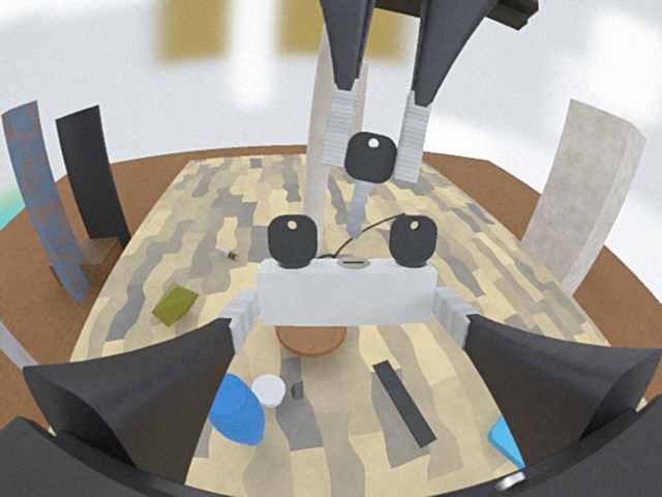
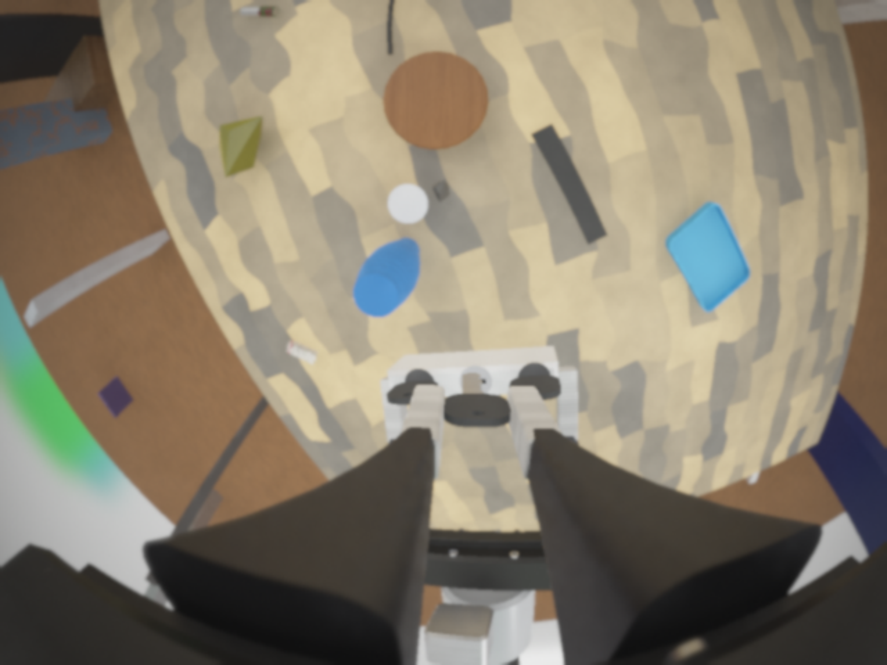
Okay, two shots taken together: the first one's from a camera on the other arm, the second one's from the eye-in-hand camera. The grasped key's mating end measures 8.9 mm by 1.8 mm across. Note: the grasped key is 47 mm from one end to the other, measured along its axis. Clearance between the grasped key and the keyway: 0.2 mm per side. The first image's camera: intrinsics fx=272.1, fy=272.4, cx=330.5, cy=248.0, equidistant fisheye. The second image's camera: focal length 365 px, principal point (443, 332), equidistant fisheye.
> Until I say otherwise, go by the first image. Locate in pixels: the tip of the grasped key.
(354, 238)
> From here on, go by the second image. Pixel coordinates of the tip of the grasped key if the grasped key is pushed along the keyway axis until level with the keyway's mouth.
(475, 367)
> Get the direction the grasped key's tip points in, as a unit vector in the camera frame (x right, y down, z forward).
[0.04, -0.19, 0.98]
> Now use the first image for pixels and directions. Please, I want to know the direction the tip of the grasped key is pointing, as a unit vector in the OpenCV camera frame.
[-0.18, 0.93, 0.32]
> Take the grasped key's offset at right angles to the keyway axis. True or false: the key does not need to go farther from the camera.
True
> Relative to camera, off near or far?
Far
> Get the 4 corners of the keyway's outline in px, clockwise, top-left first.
(342, 261), (363, 261), (364, 263), (343, 263)
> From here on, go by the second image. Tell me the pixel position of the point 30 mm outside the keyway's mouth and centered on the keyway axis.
(464, 409)
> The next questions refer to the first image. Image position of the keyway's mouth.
(353, 262)
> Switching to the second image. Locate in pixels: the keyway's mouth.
(475, 381)
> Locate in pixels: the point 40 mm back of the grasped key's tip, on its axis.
(477, 413)
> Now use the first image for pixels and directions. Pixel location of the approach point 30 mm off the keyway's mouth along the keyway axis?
(354, 193)
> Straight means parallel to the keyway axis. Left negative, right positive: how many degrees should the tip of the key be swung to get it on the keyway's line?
10.5°
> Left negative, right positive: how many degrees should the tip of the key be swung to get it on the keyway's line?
10.5°
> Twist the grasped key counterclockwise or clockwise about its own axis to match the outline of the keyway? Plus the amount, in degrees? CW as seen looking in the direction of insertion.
Counterclockwise, 7.3°
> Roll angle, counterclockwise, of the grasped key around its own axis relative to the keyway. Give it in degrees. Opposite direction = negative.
-7.3
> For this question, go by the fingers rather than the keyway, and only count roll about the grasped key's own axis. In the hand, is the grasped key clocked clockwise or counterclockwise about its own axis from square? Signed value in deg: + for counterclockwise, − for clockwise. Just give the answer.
0.0
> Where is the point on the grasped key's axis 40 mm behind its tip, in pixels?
(372, 149)
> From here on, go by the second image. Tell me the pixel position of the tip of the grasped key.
(472, 374)
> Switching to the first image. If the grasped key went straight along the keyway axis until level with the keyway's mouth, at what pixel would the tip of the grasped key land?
(353, 257)
